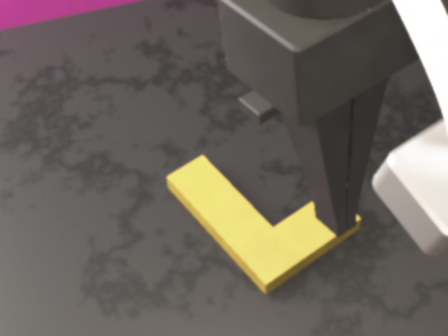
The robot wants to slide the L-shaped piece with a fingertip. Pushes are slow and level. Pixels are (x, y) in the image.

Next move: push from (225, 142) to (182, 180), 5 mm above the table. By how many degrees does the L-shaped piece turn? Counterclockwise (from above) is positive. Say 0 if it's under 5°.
20
